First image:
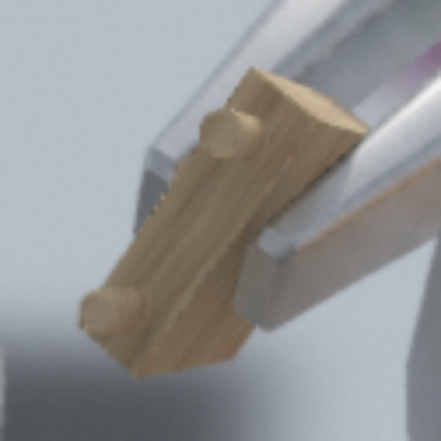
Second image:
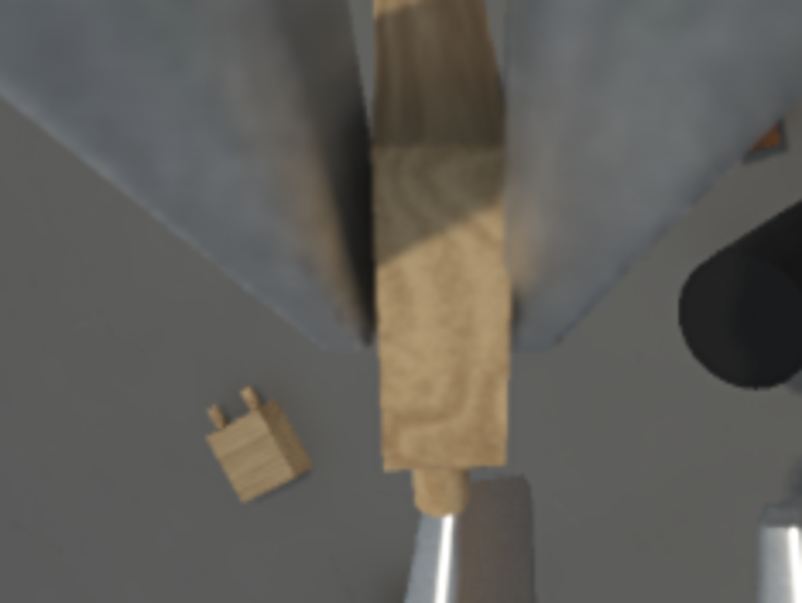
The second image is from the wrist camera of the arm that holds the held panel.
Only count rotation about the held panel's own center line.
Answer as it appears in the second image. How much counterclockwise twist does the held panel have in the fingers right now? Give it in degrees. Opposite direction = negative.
+4
